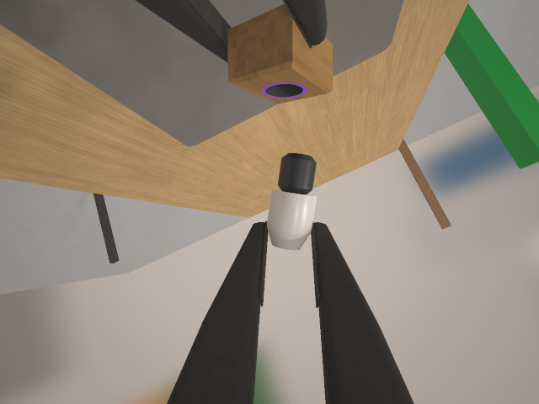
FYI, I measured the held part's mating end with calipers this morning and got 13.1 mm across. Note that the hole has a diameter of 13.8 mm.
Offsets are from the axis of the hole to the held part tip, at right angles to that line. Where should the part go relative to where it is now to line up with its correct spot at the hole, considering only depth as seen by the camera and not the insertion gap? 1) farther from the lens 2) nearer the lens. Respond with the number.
1
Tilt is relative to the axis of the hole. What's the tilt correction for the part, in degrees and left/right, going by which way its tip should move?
8° left
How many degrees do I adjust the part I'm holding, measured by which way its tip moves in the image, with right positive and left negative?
-8°
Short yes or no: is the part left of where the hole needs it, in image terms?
No
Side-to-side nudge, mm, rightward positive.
-5.7 mm
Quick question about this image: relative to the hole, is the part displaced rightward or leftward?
It's displaced rightward.
